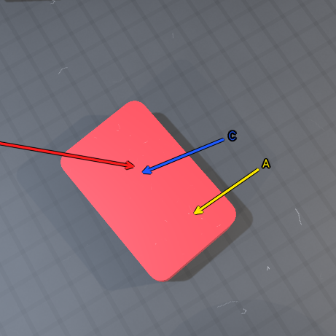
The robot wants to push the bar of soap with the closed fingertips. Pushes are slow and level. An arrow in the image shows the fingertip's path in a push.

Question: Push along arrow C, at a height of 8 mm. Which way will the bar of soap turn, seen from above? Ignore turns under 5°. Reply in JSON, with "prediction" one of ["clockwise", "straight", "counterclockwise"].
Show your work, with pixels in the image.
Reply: The push goes from (223, 139) to (143, 172).
In the image, it goes mostly left.
The center of mass is at (148, 191).
The push's line passes above the center of mass.
Pushing left, above the center of mass, turns it counterclockwise.
Answer: {"prediction": "counterclockwise"}
